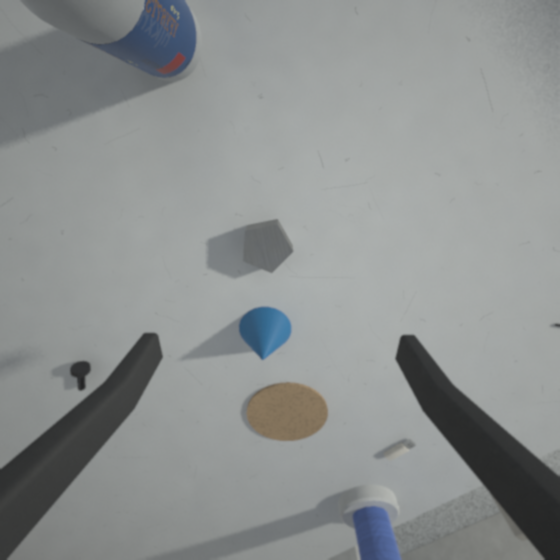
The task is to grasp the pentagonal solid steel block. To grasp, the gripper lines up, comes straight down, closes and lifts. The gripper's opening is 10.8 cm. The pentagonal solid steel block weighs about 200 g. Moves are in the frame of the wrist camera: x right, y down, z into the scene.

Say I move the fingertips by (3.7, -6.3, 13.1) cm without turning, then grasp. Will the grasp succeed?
No.
